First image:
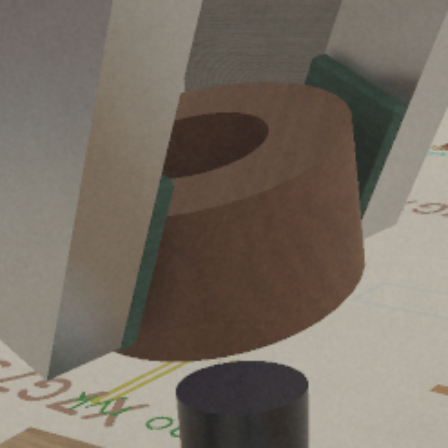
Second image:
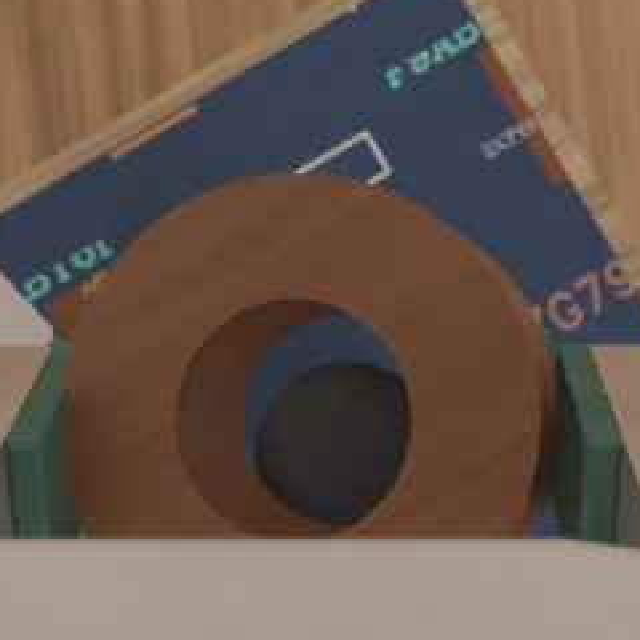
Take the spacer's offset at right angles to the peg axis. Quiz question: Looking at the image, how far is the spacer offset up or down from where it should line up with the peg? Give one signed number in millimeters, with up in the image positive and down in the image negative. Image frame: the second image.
+2.7 mm
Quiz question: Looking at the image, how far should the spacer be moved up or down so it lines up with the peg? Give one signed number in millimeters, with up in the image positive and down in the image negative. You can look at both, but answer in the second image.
-2.7 mm
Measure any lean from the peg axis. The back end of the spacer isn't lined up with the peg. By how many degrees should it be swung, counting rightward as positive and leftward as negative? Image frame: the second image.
+12°
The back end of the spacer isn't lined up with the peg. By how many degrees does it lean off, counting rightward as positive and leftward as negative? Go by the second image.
-12°
